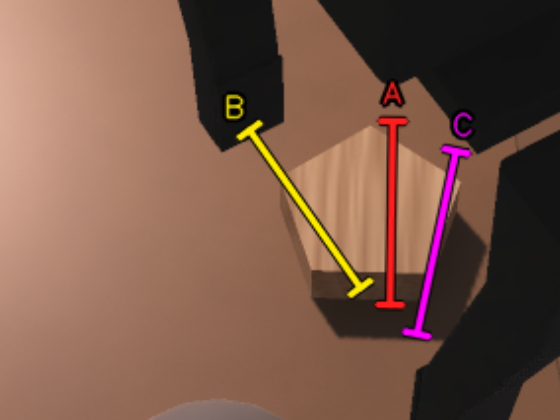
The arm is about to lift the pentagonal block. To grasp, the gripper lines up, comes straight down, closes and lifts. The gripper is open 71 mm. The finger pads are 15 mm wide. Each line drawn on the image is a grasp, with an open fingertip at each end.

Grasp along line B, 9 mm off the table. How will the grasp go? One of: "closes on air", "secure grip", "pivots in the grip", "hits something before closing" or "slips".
hits something before closing
